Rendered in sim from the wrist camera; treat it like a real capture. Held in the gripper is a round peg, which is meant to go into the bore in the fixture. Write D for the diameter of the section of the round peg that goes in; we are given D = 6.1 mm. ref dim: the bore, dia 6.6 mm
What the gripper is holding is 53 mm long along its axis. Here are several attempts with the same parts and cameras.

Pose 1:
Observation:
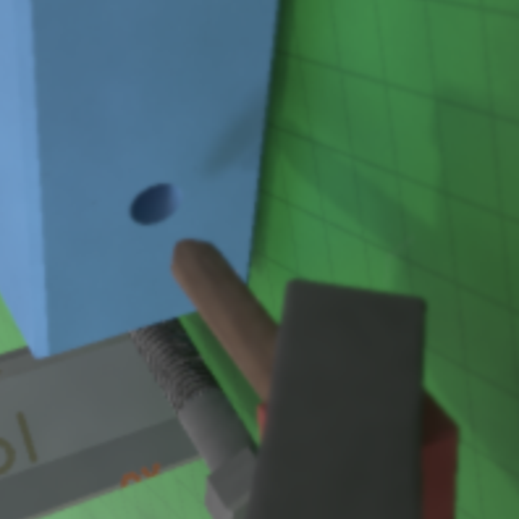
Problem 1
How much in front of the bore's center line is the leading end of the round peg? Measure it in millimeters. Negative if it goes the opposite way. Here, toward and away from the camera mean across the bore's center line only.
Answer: -2
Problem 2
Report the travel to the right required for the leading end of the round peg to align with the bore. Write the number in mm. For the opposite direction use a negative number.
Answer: 0
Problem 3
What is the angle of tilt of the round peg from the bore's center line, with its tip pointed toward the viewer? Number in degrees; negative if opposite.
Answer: -17

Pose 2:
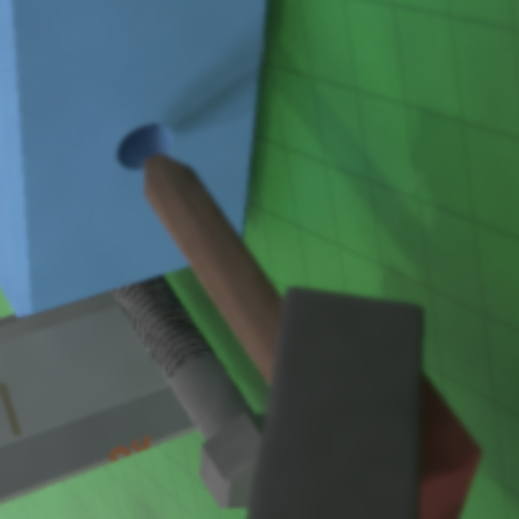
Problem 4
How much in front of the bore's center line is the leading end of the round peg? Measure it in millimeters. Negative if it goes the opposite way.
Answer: 0
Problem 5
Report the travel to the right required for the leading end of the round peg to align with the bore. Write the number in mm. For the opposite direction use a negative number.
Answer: 0
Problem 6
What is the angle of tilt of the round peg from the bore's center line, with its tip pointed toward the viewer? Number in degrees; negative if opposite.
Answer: 0

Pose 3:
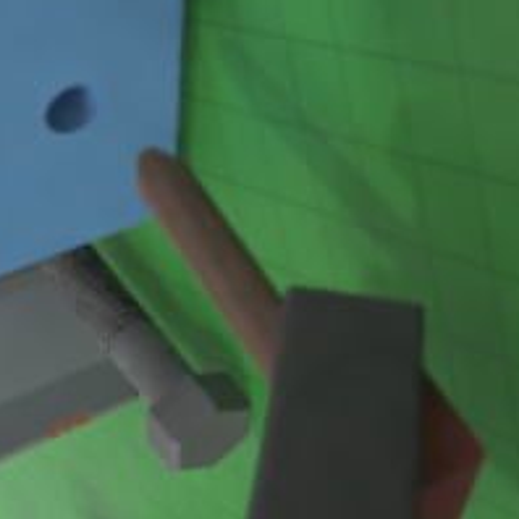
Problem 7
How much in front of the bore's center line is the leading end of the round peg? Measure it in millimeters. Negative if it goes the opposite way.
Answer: -1
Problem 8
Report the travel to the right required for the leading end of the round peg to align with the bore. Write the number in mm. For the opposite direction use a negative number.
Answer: -3
